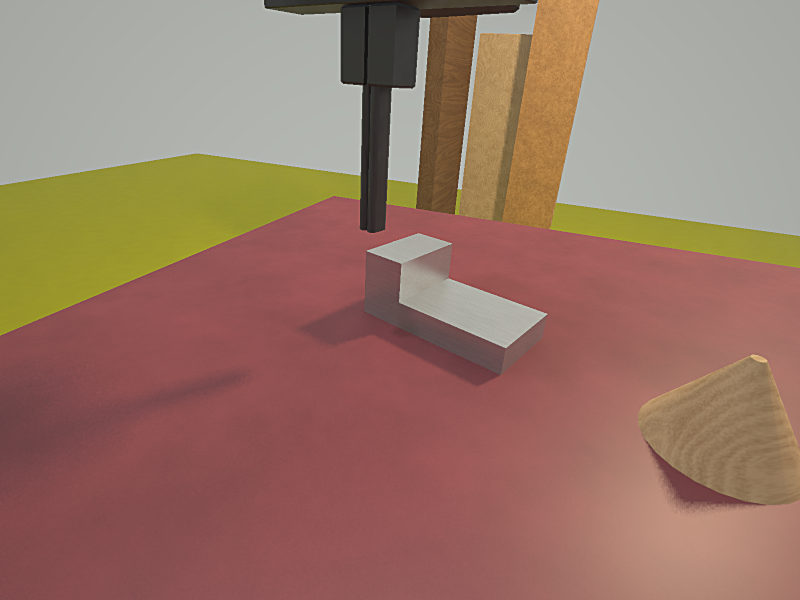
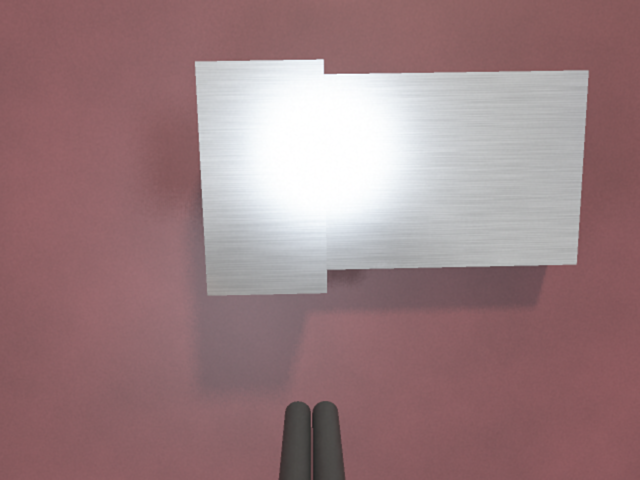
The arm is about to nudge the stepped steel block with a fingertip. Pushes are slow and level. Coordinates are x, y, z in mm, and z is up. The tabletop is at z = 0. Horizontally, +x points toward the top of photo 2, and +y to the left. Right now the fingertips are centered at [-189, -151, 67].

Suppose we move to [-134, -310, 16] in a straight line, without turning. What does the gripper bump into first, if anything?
The cone
